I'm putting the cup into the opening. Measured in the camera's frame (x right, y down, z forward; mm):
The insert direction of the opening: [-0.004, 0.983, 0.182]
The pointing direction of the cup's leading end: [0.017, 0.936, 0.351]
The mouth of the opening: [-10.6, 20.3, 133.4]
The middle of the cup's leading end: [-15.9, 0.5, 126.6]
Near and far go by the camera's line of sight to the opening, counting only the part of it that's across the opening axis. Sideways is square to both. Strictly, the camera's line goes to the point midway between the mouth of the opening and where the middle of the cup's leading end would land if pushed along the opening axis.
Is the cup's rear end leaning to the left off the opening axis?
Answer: Yes
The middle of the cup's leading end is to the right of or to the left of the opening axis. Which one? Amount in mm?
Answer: Left, 5.6 mm
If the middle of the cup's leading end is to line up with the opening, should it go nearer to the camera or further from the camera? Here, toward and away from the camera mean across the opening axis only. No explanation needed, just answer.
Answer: Further
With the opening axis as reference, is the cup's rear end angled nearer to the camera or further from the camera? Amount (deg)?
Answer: Nearer, 10°
